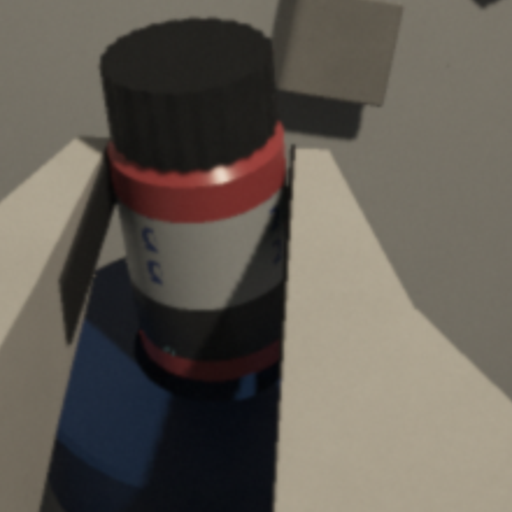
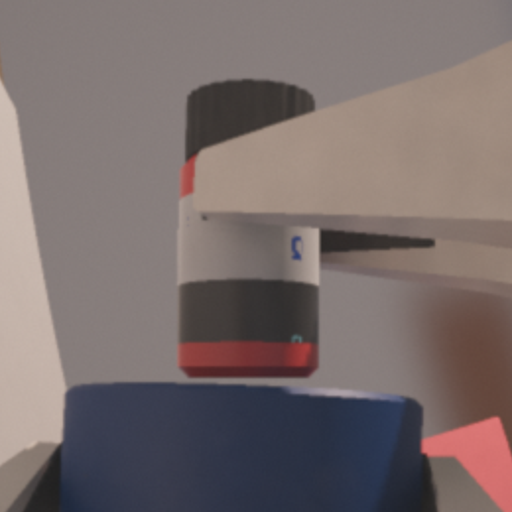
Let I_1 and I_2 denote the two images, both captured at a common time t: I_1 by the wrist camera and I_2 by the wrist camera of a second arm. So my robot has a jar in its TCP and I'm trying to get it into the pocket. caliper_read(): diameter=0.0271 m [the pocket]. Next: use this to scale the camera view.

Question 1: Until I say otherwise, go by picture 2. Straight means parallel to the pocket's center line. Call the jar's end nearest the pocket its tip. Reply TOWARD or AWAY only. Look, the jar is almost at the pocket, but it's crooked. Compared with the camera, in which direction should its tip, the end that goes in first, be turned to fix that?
TOWARD
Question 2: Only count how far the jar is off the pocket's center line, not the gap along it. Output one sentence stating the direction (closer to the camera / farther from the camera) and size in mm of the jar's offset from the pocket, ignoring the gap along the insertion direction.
The jar is 0.8 mm farther from the camera.
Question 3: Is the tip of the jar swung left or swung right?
It's swung right.
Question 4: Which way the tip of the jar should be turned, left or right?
It should be turned to the left.
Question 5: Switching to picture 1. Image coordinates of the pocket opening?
[213, 345]
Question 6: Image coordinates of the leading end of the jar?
[221, 335]
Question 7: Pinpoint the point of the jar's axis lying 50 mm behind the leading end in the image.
[187, 67]
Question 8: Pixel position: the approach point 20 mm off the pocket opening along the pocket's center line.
[212, 253]
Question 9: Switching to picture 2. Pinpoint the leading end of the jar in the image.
[248, 378]
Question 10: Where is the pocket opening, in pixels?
[237, 397]
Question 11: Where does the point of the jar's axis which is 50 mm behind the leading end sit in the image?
[250, 111]
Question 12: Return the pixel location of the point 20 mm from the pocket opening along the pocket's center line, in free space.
[241, 288]
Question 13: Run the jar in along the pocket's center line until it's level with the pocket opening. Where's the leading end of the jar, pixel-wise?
[247, 398]
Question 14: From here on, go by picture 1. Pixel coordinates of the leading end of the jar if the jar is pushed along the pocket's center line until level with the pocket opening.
[221, 351]
